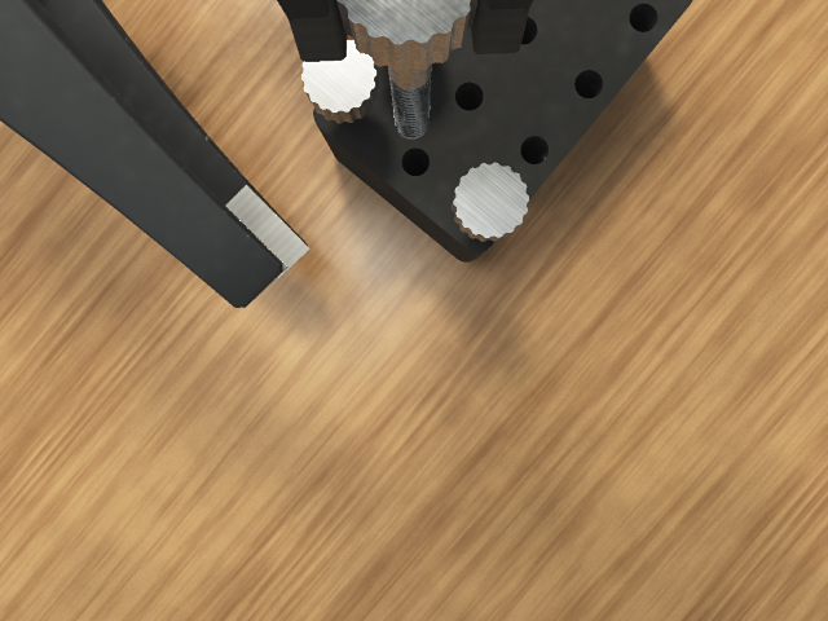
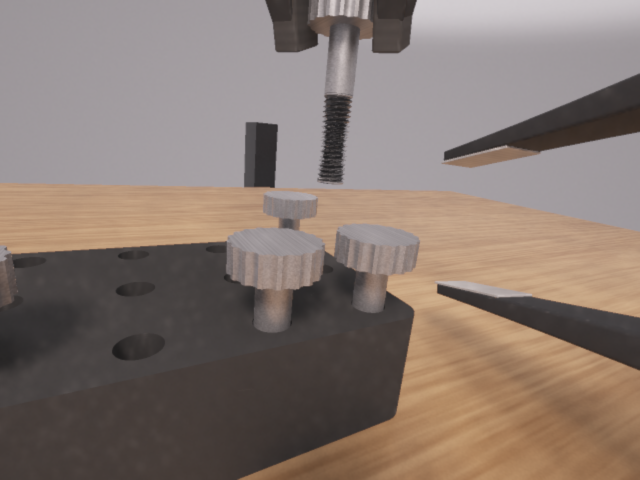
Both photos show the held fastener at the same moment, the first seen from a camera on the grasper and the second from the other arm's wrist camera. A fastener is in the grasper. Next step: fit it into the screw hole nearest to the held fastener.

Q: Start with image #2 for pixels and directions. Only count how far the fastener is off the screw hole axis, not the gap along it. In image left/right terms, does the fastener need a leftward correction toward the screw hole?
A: Yes
